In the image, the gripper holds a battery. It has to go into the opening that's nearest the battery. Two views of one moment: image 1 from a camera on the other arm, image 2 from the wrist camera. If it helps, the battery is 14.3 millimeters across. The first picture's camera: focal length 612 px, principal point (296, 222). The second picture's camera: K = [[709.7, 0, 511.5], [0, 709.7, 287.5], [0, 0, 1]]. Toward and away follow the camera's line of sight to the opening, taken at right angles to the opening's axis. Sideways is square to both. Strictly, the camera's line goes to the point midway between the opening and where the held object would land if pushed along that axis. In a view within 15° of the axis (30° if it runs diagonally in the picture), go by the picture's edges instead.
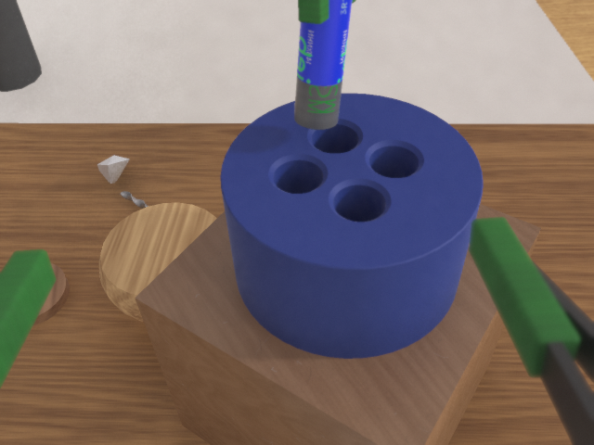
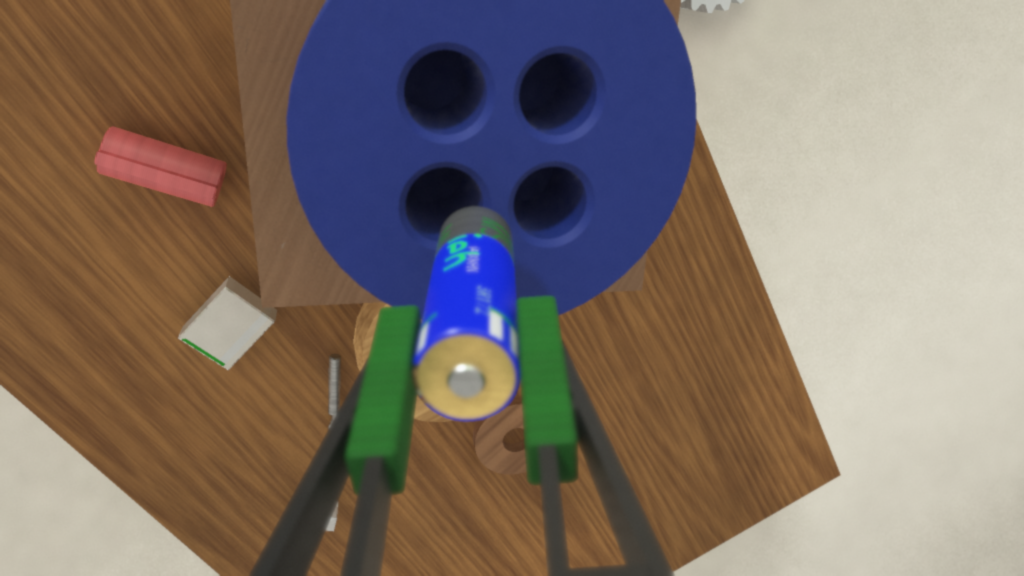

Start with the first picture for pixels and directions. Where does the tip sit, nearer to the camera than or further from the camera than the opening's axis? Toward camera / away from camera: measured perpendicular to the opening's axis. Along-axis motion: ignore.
Nearer
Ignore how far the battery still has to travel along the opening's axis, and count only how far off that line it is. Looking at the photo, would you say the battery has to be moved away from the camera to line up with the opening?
Yes
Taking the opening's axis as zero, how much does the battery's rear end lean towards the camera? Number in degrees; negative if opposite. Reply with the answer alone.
-10
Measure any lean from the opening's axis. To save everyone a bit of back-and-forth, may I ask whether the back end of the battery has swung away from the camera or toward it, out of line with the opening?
Away
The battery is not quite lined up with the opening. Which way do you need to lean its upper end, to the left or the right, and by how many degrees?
To the left, 5°
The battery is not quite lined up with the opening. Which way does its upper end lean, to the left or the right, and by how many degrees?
To the right, 5°
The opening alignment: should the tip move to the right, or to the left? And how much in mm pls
Right, 6.3 mm
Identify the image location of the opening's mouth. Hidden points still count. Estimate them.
(335, 135)
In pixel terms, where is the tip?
(315, 119)
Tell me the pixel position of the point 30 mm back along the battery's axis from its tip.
(324, 28)
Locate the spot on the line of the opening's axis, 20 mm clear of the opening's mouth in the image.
(336, 84)
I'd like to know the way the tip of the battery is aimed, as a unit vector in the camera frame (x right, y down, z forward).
[-0.06, 0.80, 0.60]
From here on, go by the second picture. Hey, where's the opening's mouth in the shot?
(445, 207)
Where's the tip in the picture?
(475, 240)
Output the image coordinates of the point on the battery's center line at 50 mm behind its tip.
(466, 378)
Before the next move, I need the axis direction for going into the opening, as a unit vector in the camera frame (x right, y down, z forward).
[-0.21, -0.41, 0.89]
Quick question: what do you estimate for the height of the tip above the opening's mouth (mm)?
7.9 mm
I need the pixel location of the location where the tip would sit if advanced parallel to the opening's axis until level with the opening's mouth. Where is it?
(469, 227)
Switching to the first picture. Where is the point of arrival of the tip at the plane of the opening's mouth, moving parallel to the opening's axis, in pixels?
(316, 139)
